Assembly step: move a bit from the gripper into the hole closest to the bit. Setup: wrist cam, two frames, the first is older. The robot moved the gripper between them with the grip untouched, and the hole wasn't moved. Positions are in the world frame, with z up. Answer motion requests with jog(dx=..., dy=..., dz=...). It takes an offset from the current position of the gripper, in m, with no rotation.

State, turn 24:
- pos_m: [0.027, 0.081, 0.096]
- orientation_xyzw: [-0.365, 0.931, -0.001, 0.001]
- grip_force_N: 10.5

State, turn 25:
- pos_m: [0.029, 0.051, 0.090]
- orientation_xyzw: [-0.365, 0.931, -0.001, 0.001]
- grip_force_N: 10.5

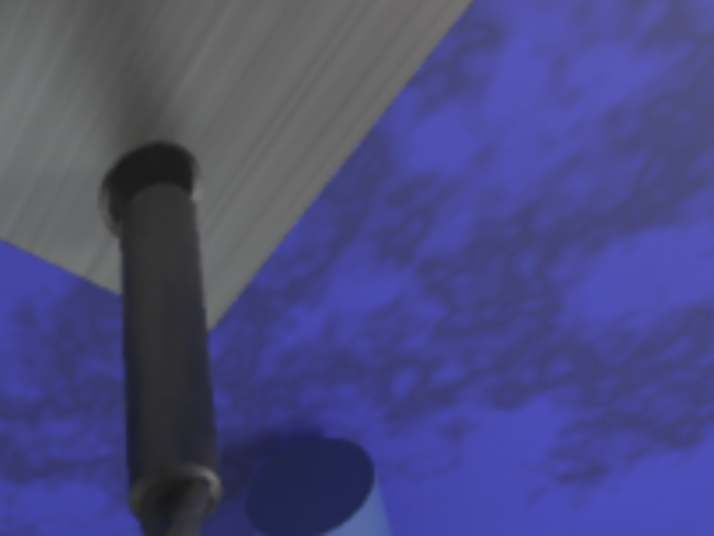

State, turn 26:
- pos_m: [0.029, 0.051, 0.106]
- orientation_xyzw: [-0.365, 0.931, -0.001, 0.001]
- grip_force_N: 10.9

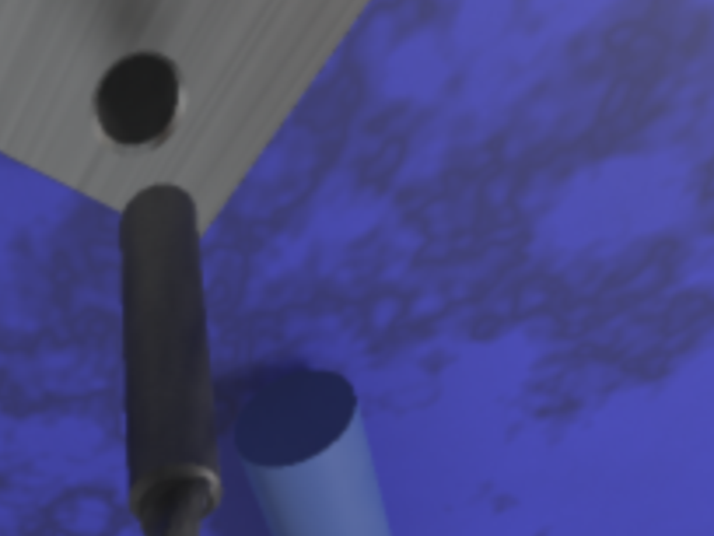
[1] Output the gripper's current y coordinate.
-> 0.051 m

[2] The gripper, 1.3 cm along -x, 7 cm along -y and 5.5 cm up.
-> jog(dx=-0.013, dy=-0.070, dz=0.055)

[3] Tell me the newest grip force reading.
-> 10.9 N
